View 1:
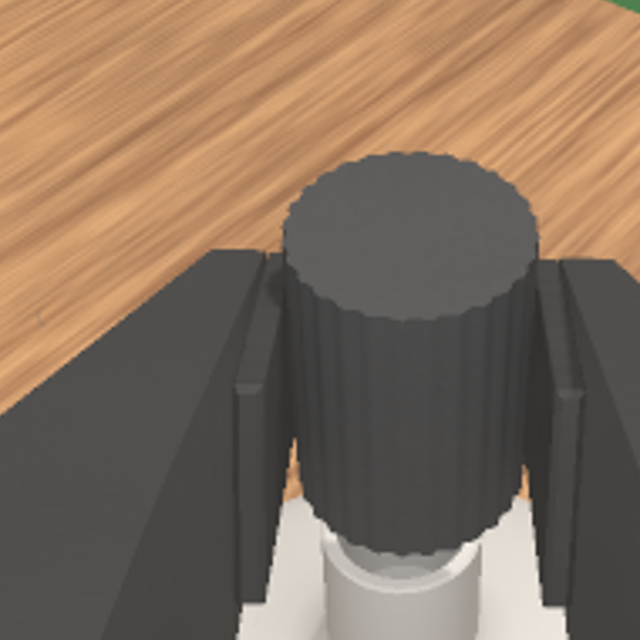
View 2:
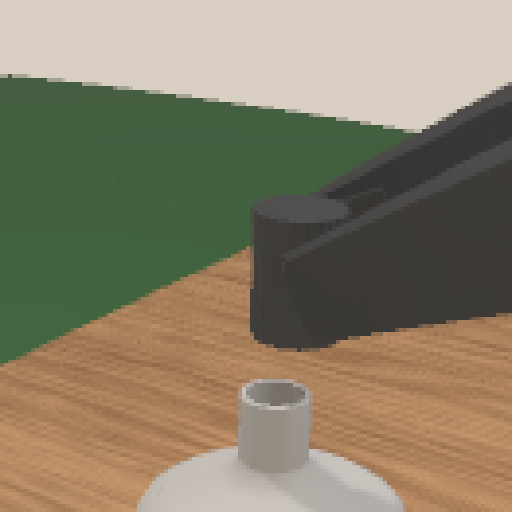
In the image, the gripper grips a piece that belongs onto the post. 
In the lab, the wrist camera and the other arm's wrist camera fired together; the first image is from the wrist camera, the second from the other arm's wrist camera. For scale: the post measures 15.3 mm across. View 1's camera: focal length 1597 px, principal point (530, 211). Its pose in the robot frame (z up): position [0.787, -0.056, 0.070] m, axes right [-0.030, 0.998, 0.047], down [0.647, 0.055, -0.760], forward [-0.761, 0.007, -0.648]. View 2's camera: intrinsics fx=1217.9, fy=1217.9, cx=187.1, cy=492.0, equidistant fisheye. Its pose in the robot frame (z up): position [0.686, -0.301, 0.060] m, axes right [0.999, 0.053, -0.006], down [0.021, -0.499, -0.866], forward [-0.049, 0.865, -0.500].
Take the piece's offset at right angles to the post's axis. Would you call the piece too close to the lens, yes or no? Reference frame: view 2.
No
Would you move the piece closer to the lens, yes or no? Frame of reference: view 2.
Yes
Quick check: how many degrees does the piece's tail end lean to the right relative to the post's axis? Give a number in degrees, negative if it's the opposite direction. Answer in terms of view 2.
0
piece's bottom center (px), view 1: (411, 465)
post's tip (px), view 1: (402, 524)
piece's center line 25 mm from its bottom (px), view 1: (411, 252)
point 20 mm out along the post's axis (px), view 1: (401, 378)
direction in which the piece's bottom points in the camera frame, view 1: [-0.05, 0.76, 0.65]
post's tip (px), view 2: (275, 393)
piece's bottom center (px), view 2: (297, 332)
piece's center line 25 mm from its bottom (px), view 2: (300, 218)
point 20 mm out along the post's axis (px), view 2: (278, 305)
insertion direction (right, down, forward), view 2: [0.01, 0.87, 0.50]
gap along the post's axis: 13.6 mm
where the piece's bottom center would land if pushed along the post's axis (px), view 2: (295, 390)
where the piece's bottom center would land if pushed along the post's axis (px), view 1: (411, 561)
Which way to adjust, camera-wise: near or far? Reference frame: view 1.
Far.
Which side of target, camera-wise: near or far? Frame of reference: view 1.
Near.
